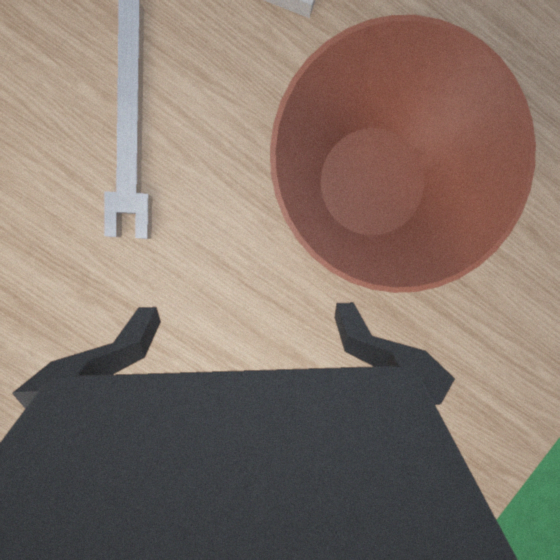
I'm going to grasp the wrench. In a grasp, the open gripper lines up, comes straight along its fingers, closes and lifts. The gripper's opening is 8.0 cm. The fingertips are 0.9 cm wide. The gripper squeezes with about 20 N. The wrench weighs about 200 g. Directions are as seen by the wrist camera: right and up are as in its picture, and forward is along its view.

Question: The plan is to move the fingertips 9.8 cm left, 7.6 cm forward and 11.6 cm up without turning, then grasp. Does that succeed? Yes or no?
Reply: No
